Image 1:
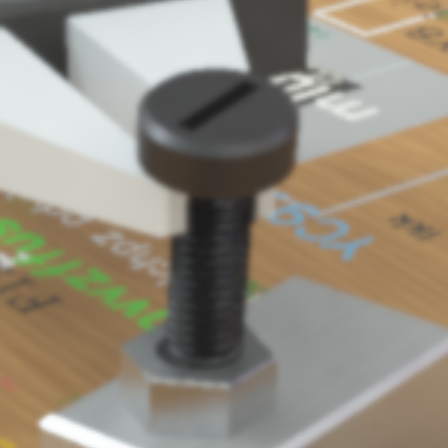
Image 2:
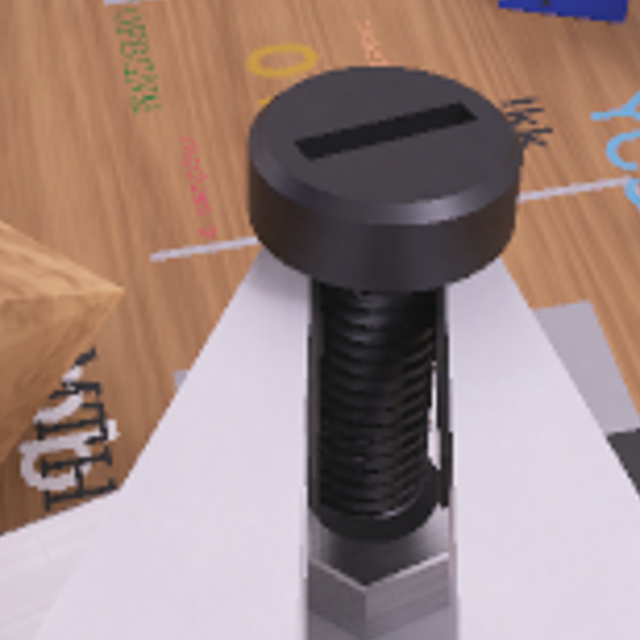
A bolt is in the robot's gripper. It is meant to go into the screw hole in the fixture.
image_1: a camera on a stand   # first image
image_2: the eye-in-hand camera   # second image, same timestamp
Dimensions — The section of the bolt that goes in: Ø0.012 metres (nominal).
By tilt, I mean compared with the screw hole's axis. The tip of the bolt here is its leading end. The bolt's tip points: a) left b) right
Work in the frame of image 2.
a
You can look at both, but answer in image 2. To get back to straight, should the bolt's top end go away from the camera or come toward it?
Toward
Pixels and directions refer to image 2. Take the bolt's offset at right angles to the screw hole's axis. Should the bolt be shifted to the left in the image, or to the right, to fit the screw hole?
It should be shifted to the right.
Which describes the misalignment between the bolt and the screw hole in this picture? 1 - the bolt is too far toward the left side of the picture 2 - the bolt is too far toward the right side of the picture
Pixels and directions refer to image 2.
1
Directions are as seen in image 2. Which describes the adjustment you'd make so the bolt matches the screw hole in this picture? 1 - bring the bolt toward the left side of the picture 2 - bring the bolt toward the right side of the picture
2
